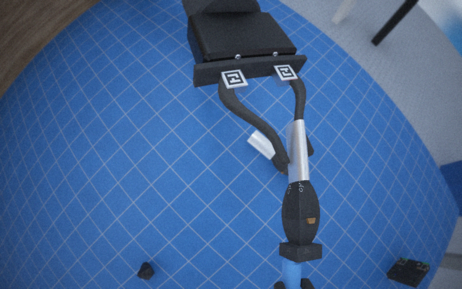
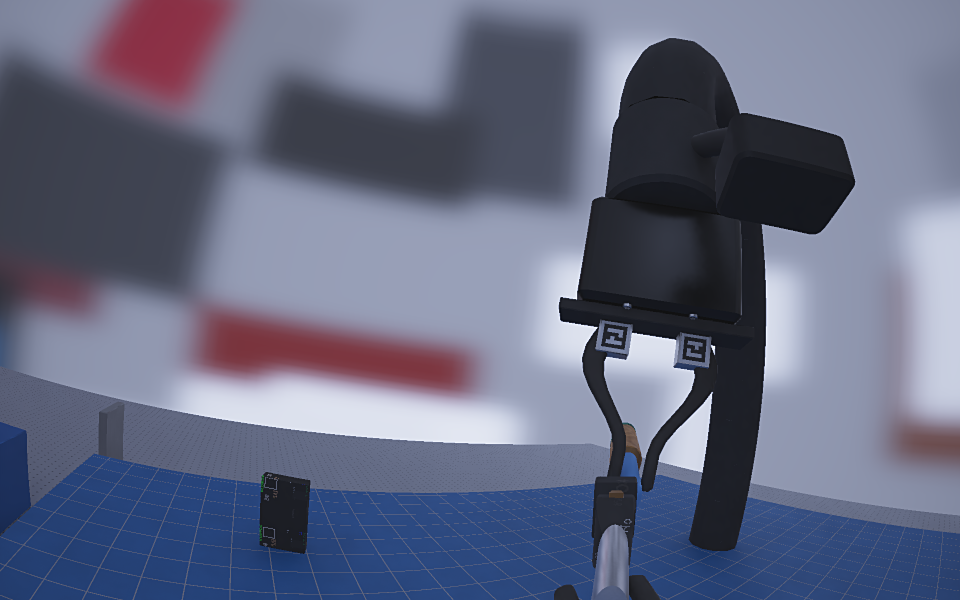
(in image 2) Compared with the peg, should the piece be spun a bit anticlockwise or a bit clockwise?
clockwise
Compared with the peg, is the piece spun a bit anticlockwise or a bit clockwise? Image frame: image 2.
anticlockwise
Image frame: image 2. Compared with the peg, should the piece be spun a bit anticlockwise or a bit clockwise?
clockwise
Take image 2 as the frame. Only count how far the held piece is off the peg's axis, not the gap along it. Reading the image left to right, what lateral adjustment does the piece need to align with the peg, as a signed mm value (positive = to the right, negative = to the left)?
+6.0 mm
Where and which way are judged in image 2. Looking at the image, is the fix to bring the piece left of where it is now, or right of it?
The fix is to bring it right.
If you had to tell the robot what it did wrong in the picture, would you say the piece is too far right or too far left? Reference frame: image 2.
I'd say it's too far left.
